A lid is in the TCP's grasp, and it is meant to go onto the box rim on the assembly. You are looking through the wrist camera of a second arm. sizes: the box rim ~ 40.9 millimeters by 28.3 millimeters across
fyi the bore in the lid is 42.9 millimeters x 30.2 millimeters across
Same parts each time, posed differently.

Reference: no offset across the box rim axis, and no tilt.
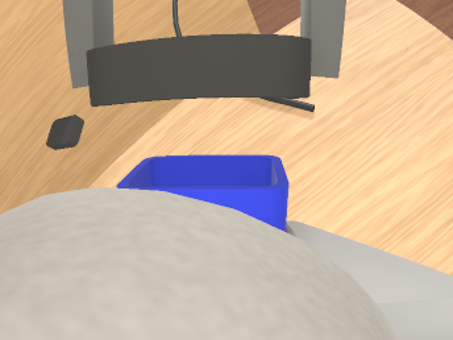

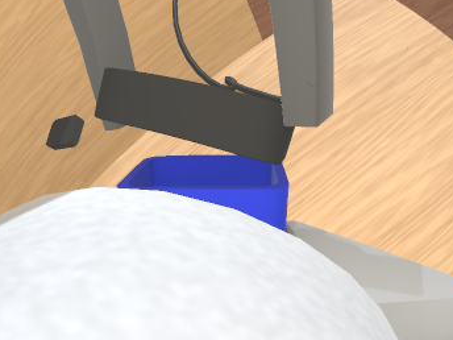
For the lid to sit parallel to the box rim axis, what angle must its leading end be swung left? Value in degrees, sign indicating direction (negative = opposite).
-17
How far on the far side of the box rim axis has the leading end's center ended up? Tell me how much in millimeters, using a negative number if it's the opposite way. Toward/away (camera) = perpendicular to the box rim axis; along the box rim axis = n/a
4
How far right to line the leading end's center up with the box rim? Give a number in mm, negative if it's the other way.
2
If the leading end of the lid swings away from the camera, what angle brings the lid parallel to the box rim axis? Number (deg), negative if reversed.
7
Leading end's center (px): [195, 135]
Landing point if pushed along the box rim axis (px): [196, 165]
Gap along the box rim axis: 8 mm

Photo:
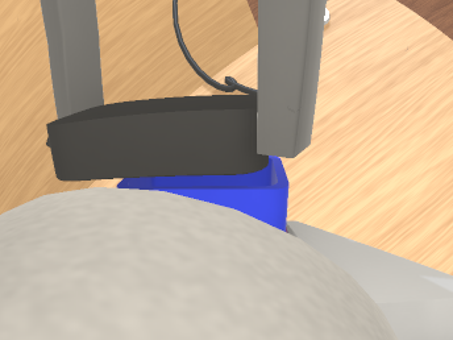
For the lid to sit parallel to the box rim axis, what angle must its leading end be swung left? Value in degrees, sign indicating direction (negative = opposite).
0
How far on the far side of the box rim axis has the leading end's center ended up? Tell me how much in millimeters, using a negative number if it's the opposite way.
-3
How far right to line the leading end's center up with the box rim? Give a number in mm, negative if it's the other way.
10
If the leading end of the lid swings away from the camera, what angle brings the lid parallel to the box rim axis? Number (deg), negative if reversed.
0
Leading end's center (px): [166, 153]
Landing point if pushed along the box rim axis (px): [168, 176]
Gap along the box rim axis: 6 mm

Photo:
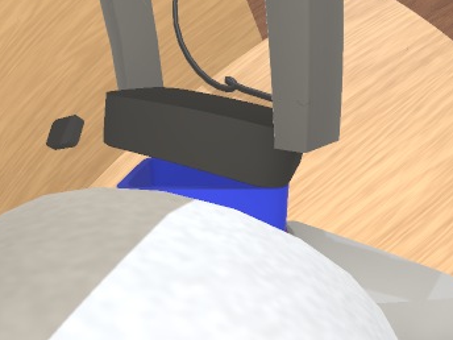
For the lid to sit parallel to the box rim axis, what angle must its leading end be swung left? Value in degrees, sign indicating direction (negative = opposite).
-11
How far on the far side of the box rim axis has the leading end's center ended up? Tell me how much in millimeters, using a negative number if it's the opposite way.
2
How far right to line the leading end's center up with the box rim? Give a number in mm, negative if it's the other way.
0
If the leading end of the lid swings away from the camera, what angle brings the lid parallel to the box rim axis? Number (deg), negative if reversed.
-2
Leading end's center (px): [206, 147]
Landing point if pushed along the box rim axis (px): [206, 166]
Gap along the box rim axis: 5 mm

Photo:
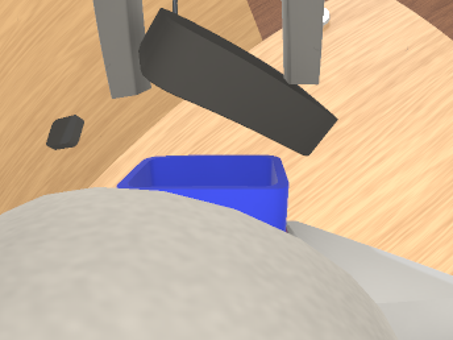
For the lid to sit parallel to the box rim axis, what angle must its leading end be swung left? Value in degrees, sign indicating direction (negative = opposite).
-32
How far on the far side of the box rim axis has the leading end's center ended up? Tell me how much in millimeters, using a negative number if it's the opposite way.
4
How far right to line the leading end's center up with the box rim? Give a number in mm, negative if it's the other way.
-5
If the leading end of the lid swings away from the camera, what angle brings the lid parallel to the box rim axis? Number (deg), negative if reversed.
-10
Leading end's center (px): [224, 96]
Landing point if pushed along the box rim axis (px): [225, 163]
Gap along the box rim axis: 18 mm

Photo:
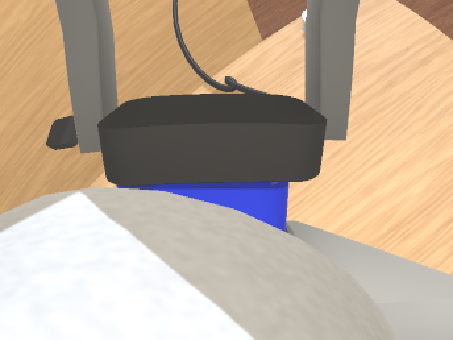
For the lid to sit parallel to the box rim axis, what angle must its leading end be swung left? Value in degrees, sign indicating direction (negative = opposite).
-1
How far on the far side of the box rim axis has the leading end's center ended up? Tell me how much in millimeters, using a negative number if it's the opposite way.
-3
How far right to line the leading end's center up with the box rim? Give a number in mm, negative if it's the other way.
-2
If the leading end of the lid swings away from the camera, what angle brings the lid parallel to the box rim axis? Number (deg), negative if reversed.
-5
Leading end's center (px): [212, 153]
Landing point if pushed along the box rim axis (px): [213, 171]
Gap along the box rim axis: 5 mm

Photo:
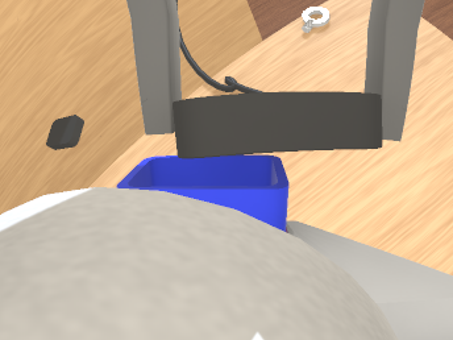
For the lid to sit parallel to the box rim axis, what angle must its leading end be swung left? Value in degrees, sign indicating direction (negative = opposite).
4
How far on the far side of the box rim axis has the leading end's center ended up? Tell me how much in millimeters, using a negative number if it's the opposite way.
1
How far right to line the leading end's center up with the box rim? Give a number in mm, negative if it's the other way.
-18
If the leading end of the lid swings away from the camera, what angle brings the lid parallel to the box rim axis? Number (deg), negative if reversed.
9
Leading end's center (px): [276, 145]
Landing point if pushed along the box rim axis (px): [275, 167]
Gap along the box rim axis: 6 mm

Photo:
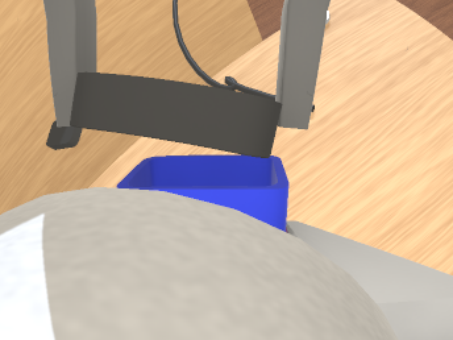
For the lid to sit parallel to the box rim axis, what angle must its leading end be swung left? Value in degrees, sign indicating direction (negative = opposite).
-14
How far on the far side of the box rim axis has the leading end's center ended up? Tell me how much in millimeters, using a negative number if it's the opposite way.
2
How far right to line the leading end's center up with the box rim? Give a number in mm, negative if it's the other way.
7
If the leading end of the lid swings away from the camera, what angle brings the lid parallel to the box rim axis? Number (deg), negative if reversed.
7
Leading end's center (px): [174, 135]
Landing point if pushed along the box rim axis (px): [176, 168]
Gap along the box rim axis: 9 mm
